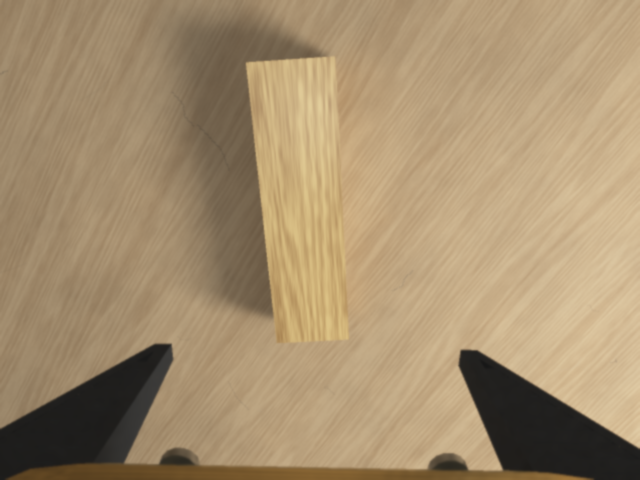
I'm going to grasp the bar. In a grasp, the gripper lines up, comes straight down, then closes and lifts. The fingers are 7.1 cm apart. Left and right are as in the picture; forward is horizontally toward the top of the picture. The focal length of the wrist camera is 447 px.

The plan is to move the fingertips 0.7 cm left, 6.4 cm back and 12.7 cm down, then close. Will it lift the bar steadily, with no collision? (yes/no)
yes
